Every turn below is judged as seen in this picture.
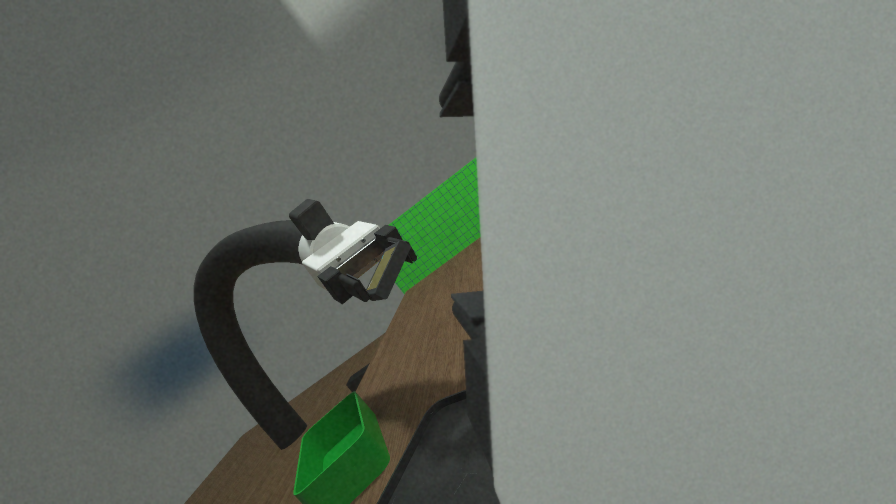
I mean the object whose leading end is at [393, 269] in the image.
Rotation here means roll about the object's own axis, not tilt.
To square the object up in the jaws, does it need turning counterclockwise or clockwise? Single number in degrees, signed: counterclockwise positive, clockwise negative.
-25
